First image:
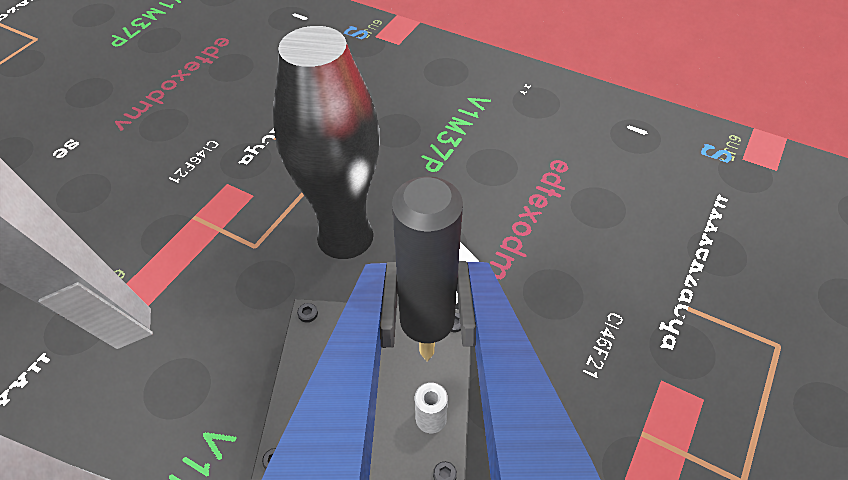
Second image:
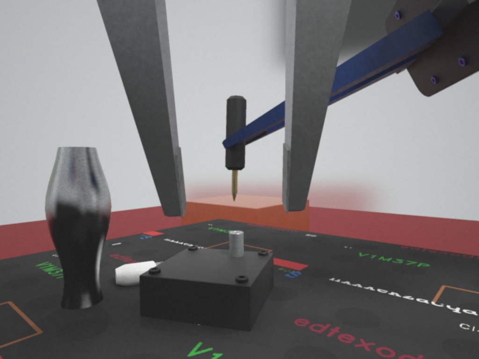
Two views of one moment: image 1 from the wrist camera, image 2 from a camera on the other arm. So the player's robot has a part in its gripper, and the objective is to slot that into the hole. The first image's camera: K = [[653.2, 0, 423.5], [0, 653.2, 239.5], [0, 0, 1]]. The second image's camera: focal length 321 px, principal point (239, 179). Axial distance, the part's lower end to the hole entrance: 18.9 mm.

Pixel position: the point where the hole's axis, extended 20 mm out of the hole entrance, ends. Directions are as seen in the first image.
(430, 361)

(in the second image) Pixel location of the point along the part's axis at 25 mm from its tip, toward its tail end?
(235, 160)

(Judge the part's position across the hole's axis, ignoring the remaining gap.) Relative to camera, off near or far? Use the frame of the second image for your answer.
Near

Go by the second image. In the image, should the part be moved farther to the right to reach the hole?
Yes

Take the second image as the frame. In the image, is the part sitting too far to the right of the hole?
No

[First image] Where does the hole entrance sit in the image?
(431, 397)

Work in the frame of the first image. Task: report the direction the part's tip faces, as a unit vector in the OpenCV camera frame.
[0.00, 0.59, 0.81]

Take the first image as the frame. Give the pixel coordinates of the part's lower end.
(427, 360)

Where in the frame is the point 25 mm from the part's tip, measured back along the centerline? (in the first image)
(427, 309)

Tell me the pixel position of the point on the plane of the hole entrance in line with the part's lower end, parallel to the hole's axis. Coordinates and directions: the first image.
(427, 394)

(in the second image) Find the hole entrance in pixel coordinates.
(236, 232)

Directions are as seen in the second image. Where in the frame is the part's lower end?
(234, 201)

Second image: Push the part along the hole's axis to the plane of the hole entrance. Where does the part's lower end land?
(234, 232)
